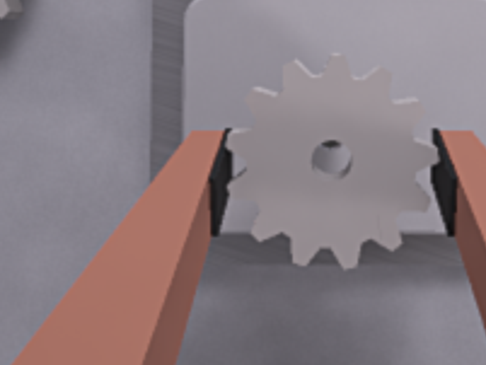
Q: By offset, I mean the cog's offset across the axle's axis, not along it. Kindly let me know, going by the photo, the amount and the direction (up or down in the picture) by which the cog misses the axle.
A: Down, 3.4 mm

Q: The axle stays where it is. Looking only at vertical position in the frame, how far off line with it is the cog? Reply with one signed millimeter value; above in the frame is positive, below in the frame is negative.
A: -3.4 mm

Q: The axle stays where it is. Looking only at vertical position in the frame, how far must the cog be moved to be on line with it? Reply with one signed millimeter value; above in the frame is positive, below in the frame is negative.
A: +3.4 mm
